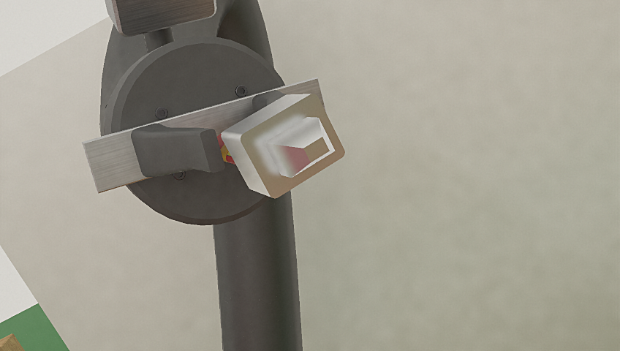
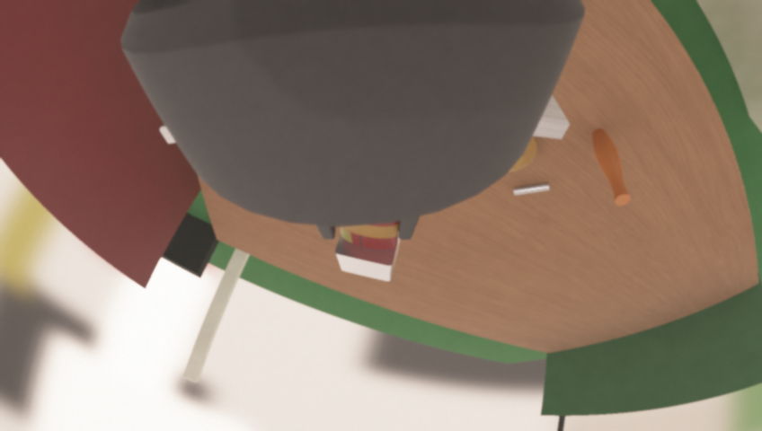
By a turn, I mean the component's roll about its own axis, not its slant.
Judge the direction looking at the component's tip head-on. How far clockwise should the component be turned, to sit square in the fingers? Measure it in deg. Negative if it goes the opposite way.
+13.6
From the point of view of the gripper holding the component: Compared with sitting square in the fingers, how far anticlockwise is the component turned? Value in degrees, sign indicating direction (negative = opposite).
-13.6
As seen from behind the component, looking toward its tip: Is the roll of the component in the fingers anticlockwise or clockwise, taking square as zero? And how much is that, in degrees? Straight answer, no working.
Clockwise, 13.6°
